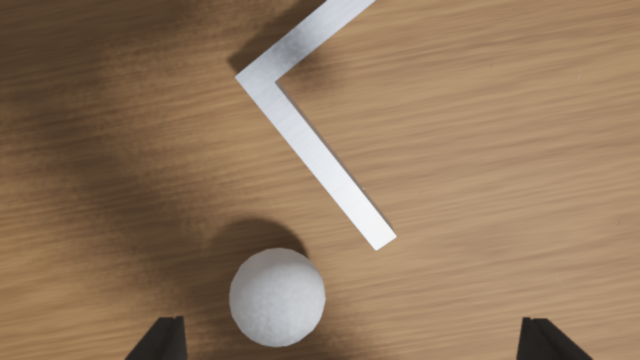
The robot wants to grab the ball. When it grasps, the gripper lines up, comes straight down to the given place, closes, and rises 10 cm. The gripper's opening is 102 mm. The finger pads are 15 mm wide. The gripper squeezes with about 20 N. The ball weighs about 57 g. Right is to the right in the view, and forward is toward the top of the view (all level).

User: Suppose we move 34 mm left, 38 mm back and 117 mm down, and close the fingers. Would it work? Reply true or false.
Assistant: false

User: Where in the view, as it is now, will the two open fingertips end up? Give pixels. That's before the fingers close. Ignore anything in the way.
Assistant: (188, 263) and (367, 263)

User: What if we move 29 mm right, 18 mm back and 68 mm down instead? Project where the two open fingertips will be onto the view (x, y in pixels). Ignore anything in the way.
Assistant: (292, 276) and (516, 276)

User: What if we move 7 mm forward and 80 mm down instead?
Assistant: (231, 215) and (451, 216)

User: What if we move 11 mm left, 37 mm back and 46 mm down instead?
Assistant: (197, 341) and (438, 342)
